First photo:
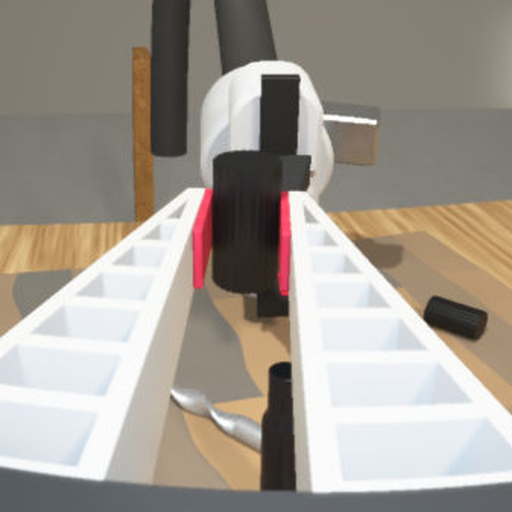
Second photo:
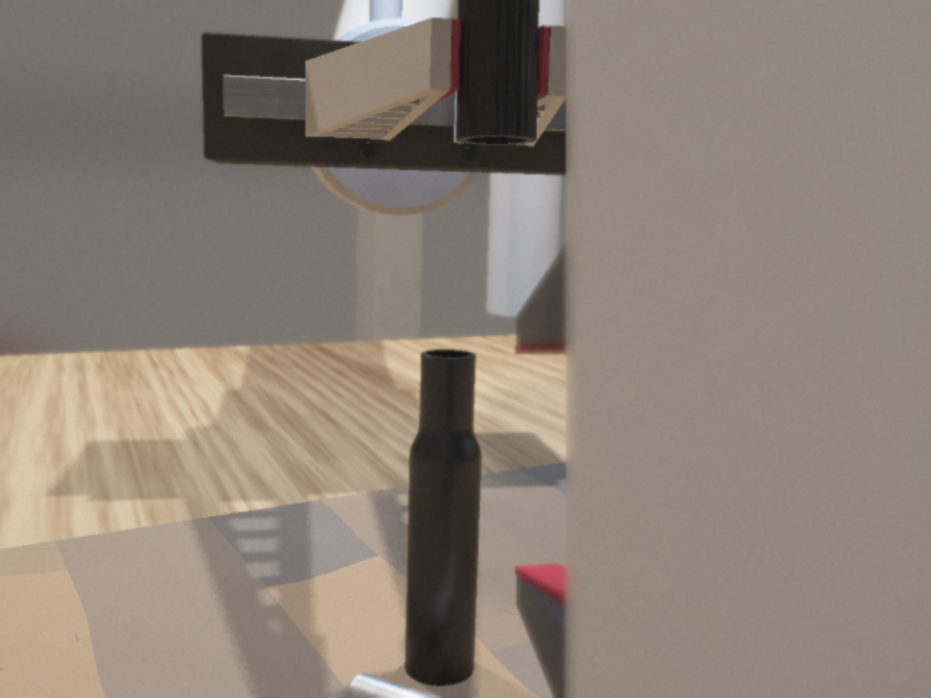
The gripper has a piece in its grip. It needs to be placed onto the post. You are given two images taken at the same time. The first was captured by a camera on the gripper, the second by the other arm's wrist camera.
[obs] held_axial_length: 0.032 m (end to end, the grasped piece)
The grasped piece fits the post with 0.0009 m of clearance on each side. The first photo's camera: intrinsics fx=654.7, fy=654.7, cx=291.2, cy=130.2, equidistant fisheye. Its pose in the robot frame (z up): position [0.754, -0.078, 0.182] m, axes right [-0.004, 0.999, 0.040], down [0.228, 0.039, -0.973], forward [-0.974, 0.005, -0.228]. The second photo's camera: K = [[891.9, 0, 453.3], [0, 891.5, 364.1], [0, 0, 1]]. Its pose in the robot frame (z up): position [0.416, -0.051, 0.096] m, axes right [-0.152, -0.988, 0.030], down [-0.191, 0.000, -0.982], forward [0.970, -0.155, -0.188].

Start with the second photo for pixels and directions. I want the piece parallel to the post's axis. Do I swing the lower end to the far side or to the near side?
far side

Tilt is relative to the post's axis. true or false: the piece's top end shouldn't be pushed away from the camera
true

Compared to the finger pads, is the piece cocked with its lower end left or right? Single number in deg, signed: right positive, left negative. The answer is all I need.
+1

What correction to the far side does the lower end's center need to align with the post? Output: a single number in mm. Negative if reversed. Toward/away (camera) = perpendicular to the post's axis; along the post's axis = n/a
-21.4

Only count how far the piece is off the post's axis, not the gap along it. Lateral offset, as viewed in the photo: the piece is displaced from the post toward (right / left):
Right

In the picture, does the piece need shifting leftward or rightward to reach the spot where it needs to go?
It needs shifting leftward.

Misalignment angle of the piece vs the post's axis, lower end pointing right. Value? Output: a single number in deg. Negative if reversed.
+1
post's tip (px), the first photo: [285, 370]
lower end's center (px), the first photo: [244, 277]
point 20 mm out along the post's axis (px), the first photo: [288, 315]
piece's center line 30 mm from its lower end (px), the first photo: [247, 167]
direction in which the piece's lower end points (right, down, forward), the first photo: [-0.05, 0.96, 0.28]
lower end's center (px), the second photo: [496, 140]
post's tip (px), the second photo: [448, 353]
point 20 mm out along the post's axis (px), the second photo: [451, 249]
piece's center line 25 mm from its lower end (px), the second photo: [498, 14]
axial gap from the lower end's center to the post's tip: 41.5 mm
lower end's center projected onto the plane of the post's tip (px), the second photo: [488, 337]
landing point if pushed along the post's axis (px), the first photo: [243, 406]

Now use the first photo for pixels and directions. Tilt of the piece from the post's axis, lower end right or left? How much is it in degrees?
left, 1°
